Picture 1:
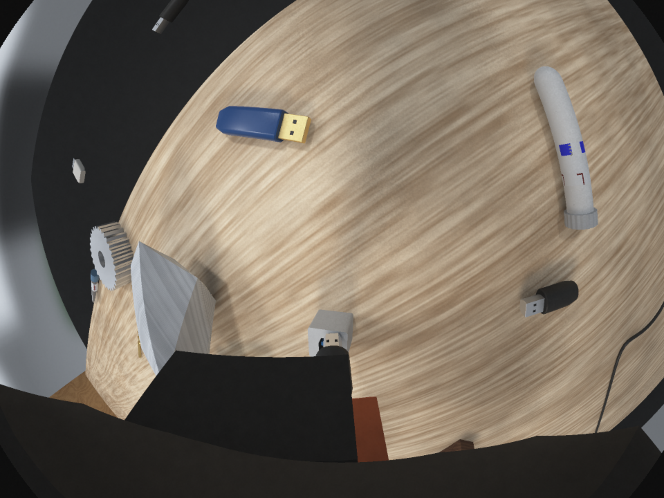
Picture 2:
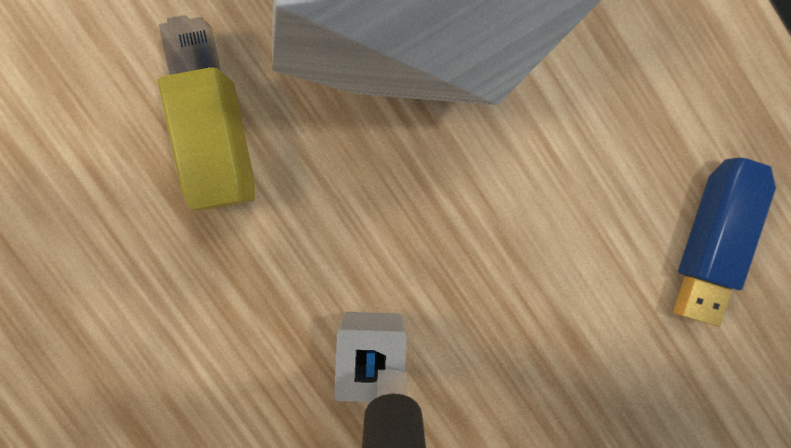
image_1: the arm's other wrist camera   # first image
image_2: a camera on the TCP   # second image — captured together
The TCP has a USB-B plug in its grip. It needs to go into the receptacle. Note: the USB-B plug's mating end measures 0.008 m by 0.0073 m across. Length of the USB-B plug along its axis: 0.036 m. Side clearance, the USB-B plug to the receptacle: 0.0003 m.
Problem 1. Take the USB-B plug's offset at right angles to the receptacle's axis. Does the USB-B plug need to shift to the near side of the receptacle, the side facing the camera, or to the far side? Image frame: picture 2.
near
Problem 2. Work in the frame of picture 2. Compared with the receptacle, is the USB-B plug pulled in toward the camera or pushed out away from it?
Pushed out
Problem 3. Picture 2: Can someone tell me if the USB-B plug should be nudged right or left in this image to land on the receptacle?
It should be nudged left.
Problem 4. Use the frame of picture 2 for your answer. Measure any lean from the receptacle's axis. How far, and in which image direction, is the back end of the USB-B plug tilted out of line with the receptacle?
2° to the left
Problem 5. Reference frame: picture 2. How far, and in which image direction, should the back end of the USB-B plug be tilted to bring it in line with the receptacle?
2° to the right
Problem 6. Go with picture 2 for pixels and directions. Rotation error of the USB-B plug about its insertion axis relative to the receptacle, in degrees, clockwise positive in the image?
-5
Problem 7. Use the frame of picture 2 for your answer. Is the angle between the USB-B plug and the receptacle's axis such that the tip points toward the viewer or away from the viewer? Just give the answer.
Toward
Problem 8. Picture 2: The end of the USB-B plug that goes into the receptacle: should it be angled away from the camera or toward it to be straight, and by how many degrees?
Away from the camera, 13°
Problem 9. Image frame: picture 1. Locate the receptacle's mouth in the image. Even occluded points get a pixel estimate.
(327, 345)
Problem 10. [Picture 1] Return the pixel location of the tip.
(332, 339)
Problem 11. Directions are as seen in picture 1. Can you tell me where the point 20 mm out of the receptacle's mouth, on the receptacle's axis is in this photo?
(315, 373)
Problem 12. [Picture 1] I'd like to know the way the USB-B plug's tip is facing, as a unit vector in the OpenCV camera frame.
[-0.01, -0.27, 0.96]
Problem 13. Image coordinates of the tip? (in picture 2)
(392, 382)
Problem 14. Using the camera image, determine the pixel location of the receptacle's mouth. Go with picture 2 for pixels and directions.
(370, 366)
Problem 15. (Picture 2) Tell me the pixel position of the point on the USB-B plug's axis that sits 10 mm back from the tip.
(393, 410)
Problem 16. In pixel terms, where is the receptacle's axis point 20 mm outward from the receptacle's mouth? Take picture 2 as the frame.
(368, 404)
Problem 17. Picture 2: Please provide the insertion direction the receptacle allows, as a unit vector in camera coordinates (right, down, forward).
[-0.04, -0.04, 1.00]
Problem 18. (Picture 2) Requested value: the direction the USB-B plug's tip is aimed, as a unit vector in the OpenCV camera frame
[-0.01, -0.27, 0.96]
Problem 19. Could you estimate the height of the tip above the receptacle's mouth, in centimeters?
0.23
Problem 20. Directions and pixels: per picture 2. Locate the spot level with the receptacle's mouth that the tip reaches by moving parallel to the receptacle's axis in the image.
(392, 378)
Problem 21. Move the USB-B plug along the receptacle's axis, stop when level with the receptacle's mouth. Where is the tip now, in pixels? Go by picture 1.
(333, 336)
